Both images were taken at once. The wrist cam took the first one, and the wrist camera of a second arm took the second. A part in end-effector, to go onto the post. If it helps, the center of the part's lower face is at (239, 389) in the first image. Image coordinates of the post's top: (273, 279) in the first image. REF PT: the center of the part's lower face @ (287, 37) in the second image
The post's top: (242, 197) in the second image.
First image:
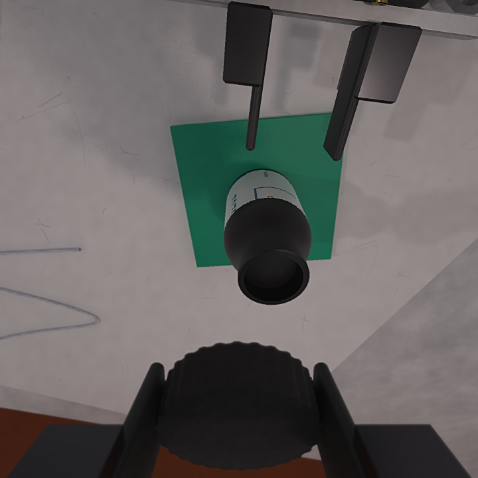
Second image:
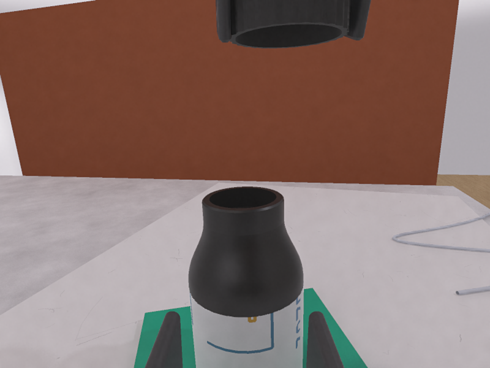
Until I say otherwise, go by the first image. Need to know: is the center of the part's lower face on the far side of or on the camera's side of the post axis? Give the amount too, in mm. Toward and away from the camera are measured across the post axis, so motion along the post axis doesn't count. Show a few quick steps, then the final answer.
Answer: The first image: leading end at (239, 389), post at (273, 279)
The second image: leading end at (287, 37), post at (242, 197)
Let g be the gap along the axis, d the offset away from the first image's camera, and s the offset to the right in the first image
s ≈ -15.8 mm
In the first image it looks 29.1 mm out along the axis: 0.65 g + 0.76 d + 0.07 s = 29.1
In the second image it looks 55.7 mm out along the axis: 0.95 g + 0.29 d - 0.06 s = 55.7
Solving: g = 61.6 mm, d = -12.9 mm
Final answer: camera's side, 12.9 mm
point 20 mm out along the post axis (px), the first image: (278, 309)
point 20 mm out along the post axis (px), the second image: (241, 151)
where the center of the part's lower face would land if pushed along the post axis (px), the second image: (287, 202)
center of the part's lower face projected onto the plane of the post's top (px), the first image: (239, 261)
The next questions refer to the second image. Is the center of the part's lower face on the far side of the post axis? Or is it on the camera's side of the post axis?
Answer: camera's side
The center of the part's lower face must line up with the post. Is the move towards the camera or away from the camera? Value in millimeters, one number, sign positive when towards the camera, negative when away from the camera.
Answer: -8.0
